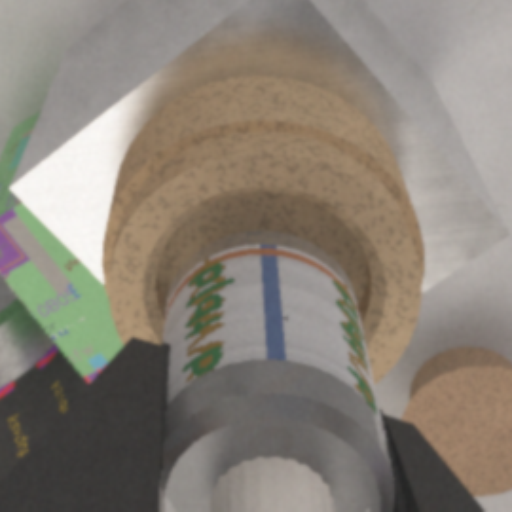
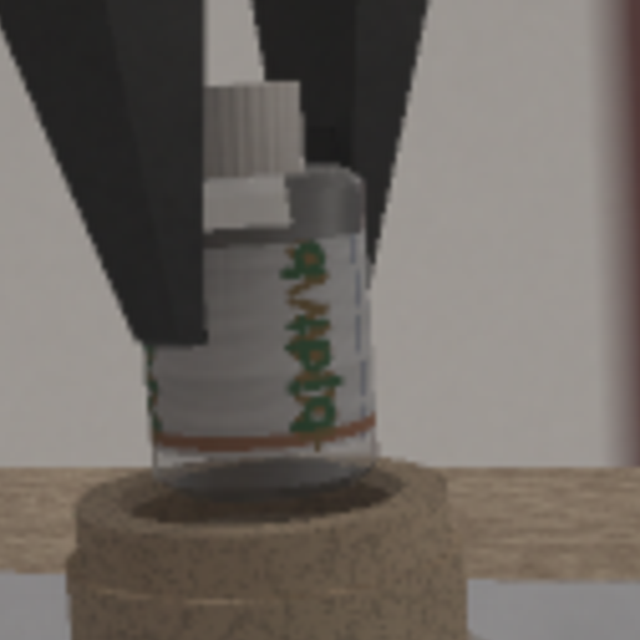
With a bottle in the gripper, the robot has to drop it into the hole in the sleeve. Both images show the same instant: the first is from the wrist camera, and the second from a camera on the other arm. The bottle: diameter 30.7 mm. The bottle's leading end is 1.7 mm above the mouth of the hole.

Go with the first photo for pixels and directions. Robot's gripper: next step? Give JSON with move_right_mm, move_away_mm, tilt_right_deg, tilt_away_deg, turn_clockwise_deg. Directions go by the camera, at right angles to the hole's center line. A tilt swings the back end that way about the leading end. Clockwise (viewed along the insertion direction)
{"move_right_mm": 0.6, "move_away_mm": -1.2, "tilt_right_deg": 0, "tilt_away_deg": 0, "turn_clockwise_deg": 0}
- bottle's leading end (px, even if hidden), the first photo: (260, 307)
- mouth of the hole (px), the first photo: (263, 294)
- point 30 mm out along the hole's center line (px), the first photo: (271, 423)
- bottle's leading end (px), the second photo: (266, 480)
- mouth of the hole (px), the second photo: (260, 491)
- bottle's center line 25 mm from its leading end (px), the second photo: (254, 297)
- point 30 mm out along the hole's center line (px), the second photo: (246, 273)
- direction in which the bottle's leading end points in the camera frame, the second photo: [0.05, 0.97, 0.22]
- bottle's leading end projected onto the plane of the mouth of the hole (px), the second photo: (267, 492)
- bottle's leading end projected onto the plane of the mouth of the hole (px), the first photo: (260, 300)
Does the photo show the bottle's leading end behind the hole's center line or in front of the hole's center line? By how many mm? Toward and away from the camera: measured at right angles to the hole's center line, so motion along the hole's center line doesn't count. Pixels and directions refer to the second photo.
0.9 mm in front
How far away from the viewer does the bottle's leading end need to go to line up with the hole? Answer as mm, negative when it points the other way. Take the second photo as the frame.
0.9
